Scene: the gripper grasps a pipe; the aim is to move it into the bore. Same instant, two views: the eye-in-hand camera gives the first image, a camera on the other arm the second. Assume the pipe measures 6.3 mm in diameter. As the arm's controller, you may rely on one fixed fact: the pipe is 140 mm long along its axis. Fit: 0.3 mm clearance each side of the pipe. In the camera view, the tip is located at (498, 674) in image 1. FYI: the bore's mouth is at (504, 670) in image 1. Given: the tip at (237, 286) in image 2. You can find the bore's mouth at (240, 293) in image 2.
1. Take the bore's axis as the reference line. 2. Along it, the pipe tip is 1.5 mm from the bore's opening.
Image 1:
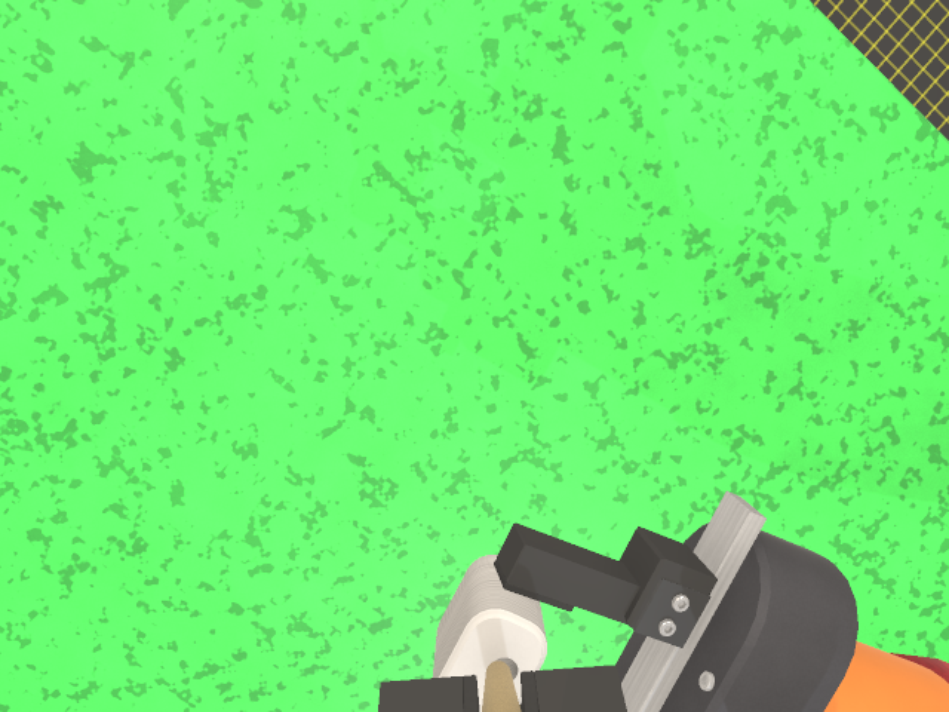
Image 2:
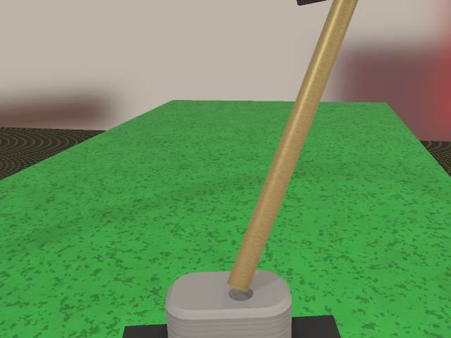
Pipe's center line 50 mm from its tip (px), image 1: (499, 695)
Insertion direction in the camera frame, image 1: [0.00, -0.16, 0.99]
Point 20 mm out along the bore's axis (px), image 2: (238, 227)
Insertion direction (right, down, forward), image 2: [0.04, 0.96, 0.27]
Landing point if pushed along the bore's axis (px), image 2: (237, 290)
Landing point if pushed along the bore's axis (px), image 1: (498, 670)

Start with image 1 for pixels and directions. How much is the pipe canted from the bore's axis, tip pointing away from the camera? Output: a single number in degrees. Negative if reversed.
26.3

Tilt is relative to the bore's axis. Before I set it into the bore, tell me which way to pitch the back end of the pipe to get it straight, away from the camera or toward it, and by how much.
Away from the camera by 26.3°

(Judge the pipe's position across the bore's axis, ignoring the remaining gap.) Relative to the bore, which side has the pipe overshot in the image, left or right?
Left

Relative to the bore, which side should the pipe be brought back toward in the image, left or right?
Right

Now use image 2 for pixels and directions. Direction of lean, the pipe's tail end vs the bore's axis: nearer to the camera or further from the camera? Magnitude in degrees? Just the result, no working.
Further, 14.0 degrees

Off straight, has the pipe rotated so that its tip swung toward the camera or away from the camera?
Toward the camera

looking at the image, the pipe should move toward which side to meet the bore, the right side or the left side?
the right side

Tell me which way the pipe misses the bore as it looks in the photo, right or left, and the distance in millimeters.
Left, 1 millimeter
